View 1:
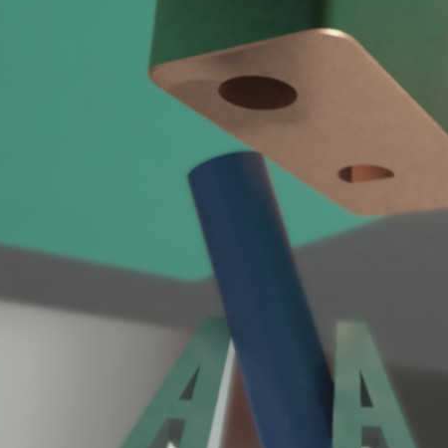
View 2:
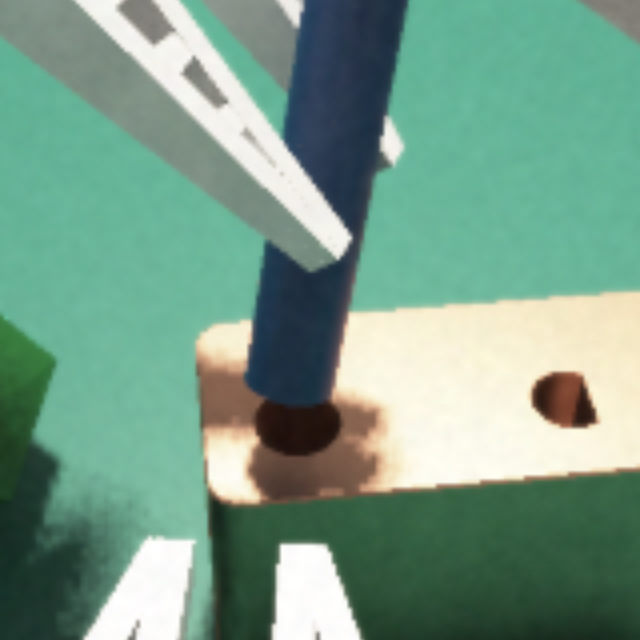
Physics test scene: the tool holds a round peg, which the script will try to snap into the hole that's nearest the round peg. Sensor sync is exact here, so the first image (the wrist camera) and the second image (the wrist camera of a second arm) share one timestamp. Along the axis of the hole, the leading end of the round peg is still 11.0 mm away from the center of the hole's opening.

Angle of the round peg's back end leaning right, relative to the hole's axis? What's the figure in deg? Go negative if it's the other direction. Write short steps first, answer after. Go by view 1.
Tip at (225,168)
30 mm back along its center line: (289,386)
If it were straight, that would be at (206,396)
The difference has a component of 82.3 px right
At about 8.13 px/mm, that's 82.3 / 8.13 = 10.1 mm
Its back end leans asin(10.1 / 30) = 20° that way, so its tip points left
So: 20
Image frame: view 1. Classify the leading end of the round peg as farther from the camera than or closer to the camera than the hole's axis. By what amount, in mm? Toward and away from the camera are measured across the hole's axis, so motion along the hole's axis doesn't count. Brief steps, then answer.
View 1: tip at (225,168), hole at (257,93)
View 2: tip at (289,382), hole at (297,422)
Let g be the gap along the axis, d the offset away from view 1's camera, and s the offset to the right in view 1
s ≈ -3.5 mm
In view 1 it looks 10.3 mm out along the axis: 0.9 g + 0.43 d + 0.01 s = 10.3
In view 2 it looks -0.9 mm across the axis (right is positive): 0.88 d + 0.48 s = -0.9
Solving: g = 11.1 mm, d = 0.9 mm
So: farther, 0.9 mm
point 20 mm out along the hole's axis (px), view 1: (247,232)
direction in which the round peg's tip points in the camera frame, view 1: [-0.30, -0.91, 0.30]
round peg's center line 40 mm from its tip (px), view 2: (347,50)
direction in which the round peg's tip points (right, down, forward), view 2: [-0.16, 0.88, 0.44]
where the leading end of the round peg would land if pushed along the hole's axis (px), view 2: (290,443)
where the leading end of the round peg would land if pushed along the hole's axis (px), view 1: (232,93)
